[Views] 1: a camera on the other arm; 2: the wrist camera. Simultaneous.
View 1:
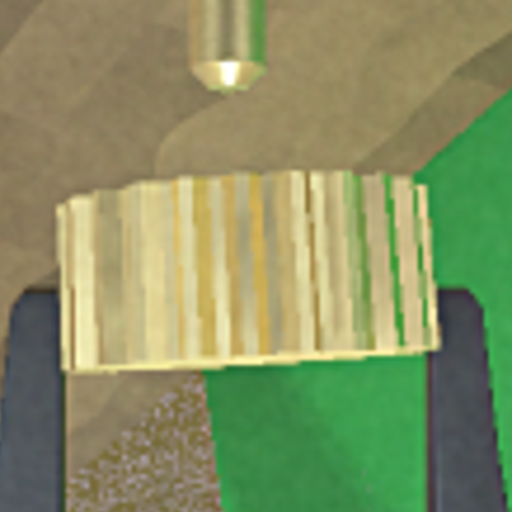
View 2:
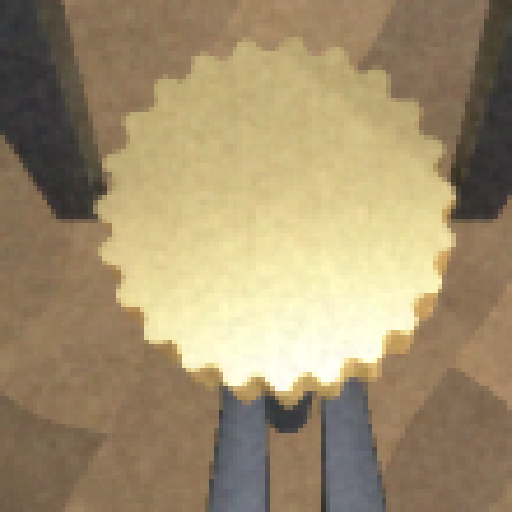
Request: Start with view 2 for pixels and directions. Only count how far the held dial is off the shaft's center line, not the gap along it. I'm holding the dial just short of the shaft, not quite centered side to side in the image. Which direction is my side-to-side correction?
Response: Rightward.
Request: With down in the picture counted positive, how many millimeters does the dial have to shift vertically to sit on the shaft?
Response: 6 mm
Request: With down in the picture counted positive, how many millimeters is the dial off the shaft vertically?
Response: -6 mm
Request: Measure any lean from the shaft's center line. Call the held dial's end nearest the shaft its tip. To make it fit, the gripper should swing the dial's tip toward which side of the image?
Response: Left
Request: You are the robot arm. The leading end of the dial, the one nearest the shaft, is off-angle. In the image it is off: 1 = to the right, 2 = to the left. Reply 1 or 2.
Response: 1
